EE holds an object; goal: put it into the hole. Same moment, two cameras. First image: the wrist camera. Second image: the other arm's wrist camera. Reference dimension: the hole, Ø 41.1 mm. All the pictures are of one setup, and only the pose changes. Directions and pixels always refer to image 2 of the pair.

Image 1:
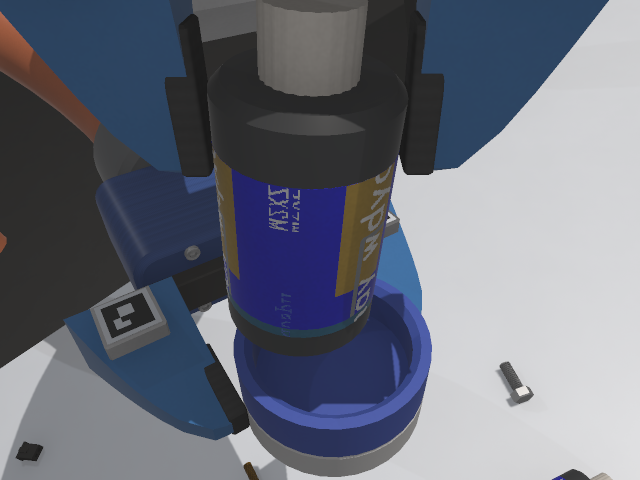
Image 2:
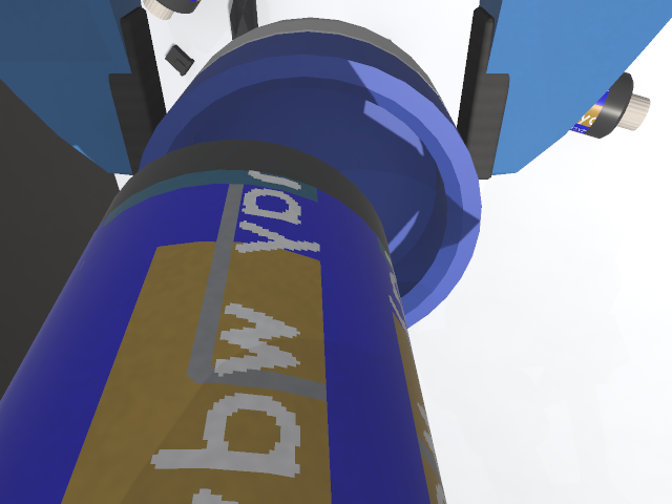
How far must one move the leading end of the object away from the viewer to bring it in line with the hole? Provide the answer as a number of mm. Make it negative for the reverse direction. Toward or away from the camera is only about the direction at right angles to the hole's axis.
2.9
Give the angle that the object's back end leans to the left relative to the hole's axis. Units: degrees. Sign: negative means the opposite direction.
-3
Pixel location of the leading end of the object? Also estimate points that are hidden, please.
x=250, y=259
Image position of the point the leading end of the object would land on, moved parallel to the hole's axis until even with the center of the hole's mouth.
x=262, y=207
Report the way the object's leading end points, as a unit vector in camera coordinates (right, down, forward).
[-0.05, -0.60, 0.80]

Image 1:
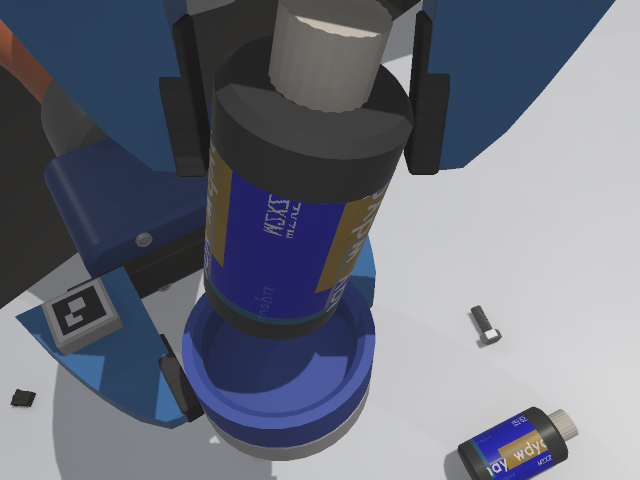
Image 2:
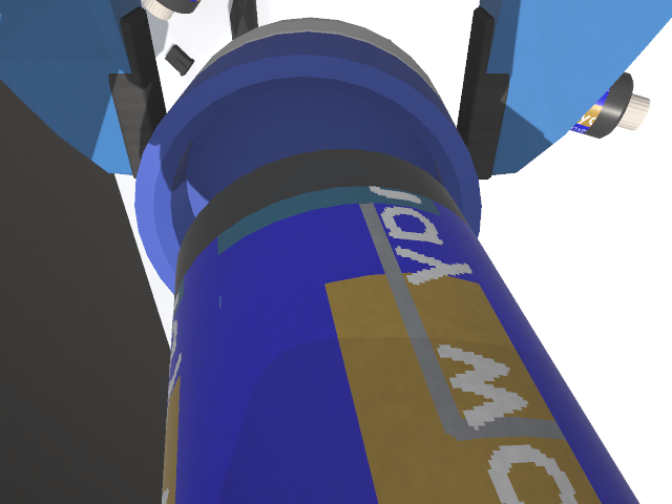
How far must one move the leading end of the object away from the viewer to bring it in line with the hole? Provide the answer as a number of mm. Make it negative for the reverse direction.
4.8
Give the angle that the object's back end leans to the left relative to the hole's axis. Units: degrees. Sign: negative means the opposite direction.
-11
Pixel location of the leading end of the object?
x=323, y=264
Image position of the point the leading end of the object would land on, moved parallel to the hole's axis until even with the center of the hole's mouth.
x=325, y=204
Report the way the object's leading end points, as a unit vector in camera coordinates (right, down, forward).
[-0.19, -0.66, 0.73]

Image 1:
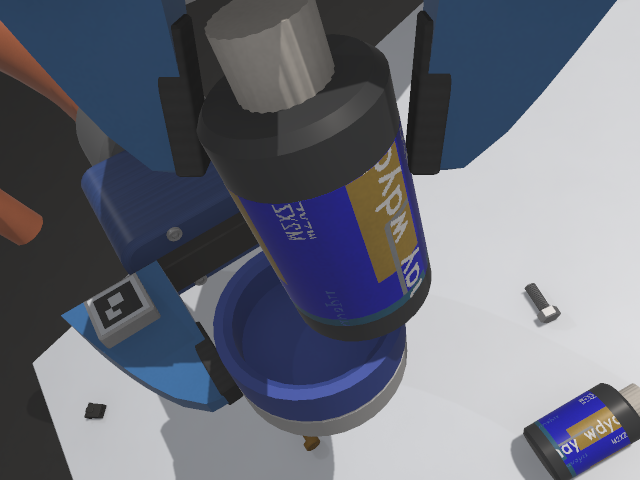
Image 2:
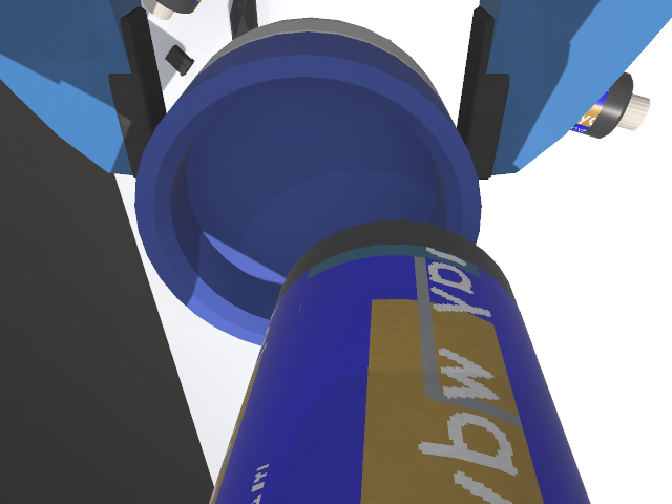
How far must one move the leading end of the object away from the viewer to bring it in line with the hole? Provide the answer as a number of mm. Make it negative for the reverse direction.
-9.9
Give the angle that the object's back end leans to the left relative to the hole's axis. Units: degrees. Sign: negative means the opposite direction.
5
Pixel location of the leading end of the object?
x=393, y=318
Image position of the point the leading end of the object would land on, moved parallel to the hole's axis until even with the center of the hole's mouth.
x=388, y=282
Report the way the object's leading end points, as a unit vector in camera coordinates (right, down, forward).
[0.09, -0.49, 0.87]

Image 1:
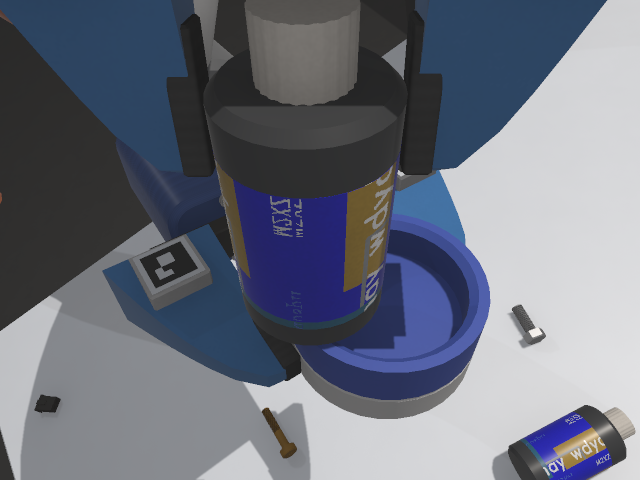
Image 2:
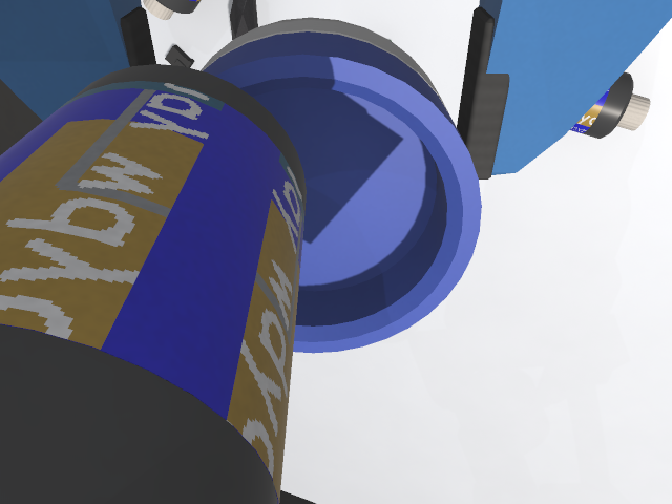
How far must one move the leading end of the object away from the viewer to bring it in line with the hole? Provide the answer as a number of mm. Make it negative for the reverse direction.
2.2
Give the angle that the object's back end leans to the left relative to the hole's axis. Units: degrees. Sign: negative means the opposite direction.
0
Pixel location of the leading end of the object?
x=185, y=184
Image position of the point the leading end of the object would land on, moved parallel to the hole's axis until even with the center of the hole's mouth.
x=186, y=183
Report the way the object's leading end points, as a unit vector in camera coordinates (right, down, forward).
[0.00, -0.58, 0.81]
